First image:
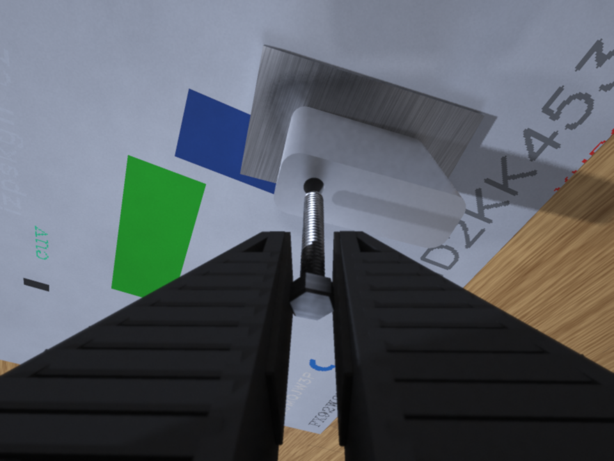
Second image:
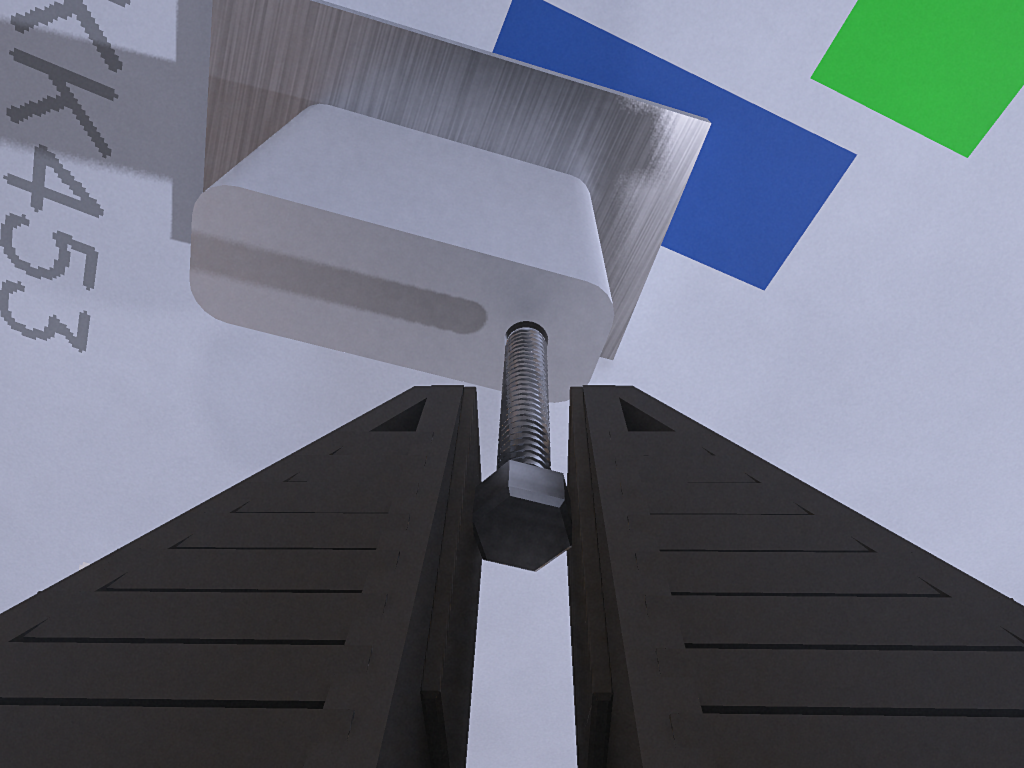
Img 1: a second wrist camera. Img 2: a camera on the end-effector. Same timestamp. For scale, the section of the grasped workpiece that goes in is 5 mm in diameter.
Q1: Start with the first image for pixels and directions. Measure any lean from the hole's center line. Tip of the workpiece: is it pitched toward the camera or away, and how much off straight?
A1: Toward, 4°
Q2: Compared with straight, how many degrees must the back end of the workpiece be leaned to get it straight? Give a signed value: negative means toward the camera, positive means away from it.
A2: -4°
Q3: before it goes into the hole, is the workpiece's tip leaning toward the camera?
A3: yes
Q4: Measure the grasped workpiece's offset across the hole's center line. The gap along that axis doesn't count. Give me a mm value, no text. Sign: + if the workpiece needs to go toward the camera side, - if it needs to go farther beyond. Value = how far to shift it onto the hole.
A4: 1
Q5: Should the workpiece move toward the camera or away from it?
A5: toward
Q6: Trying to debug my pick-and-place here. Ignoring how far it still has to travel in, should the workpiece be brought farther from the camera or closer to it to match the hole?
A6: Closer
